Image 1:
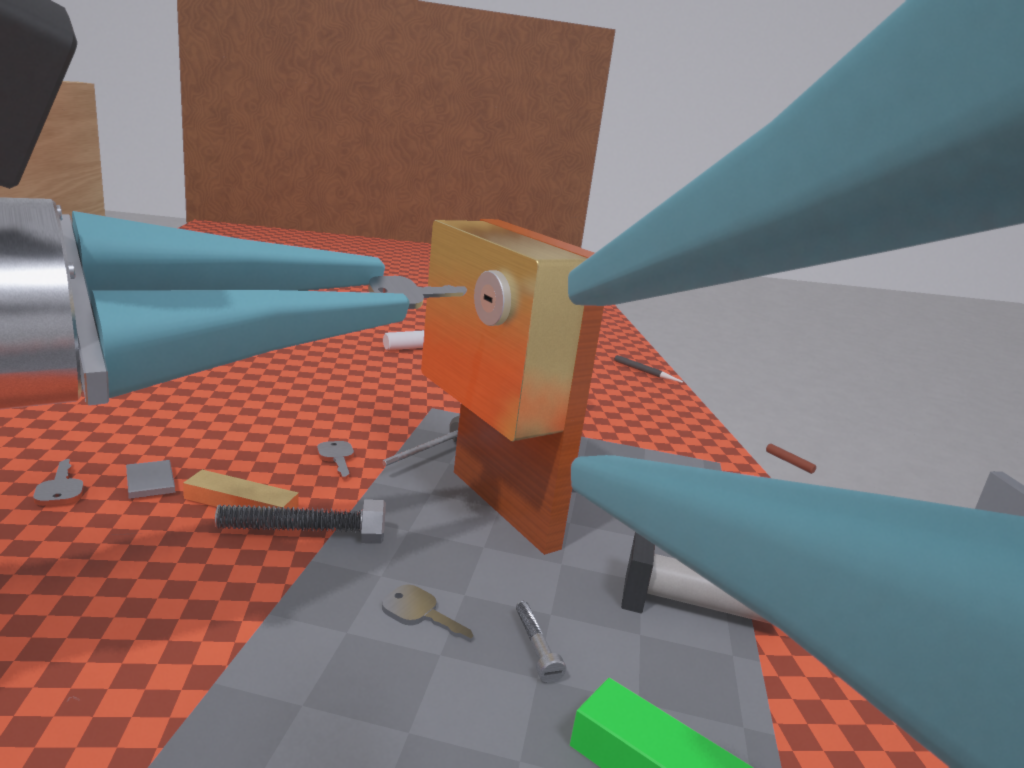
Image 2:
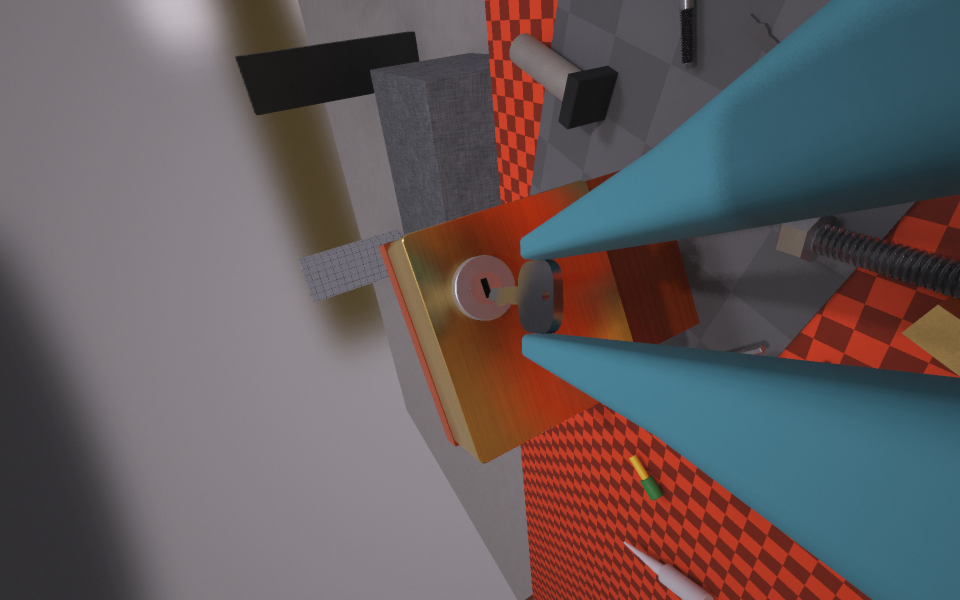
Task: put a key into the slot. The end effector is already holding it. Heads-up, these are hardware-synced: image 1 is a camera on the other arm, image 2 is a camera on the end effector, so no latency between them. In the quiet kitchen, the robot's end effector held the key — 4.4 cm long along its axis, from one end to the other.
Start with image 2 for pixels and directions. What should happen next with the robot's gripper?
Turn the key 19 deg counterclockwise, as seen from its back end. Move the key 3.8 mm up in the image and 2.7 mm away from the camera. Then slide it straight in.
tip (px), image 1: (465,289)
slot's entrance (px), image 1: (488,298)
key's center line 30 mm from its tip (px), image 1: (404,292)
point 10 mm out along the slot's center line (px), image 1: (469,299)
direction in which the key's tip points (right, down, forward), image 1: [0.82, -0.11, 0.55]
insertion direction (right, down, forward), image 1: [0.82, -0.11, 0.55]
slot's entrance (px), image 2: (486,287)
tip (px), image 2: (491,297)
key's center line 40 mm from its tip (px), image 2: (549,296)
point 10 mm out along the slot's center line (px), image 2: (497,286)
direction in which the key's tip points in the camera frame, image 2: [-0.38, 0.01, 0.93]
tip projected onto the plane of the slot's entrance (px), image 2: (480,298)
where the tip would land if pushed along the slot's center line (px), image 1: (485,288)
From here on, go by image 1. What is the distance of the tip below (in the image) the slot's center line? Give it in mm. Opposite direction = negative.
-4.3
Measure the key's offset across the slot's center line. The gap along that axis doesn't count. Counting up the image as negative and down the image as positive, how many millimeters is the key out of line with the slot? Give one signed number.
-4.3 mm
